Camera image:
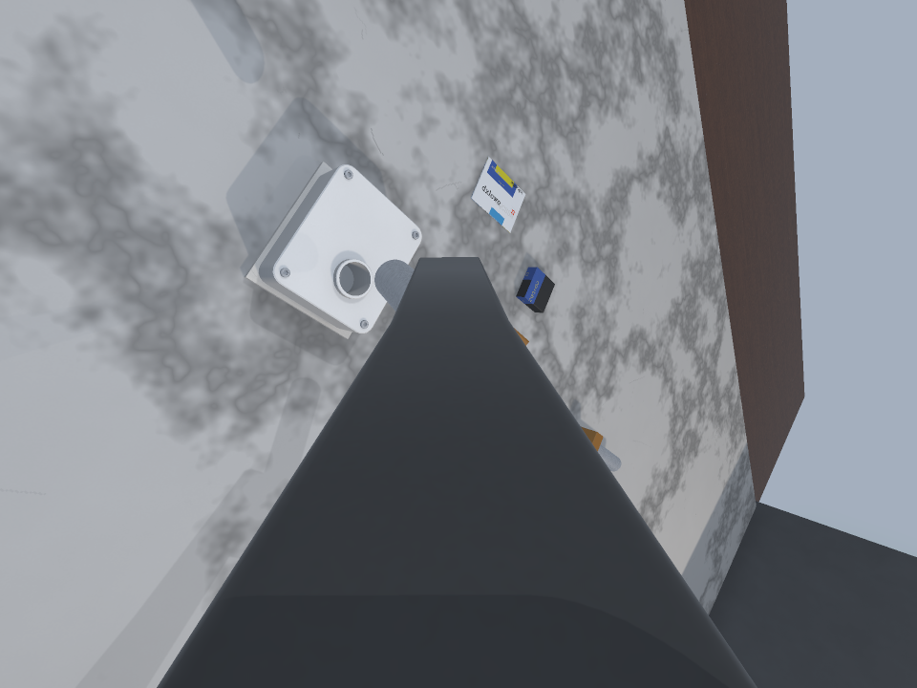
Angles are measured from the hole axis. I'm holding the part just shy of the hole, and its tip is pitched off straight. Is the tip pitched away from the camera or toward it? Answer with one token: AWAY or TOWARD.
AWAY

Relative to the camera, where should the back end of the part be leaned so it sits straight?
Away from the camera

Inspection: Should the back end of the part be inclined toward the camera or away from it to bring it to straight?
The back end should be inclined 13.0° away from the camera.

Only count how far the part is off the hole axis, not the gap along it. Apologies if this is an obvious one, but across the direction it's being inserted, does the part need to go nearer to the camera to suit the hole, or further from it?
further

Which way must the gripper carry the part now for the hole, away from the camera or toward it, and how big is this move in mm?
Away from the camera, 5 mm.

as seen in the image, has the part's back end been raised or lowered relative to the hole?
it's been lowered.

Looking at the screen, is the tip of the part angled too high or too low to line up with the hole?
Too high

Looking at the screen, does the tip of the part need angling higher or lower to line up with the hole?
Lower
